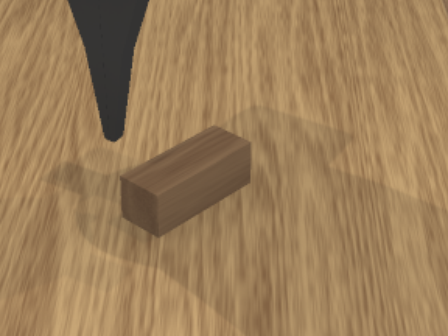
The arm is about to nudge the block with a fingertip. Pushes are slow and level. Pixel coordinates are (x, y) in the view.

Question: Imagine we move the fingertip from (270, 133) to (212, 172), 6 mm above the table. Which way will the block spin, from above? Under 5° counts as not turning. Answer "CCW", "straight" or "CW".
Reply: straight
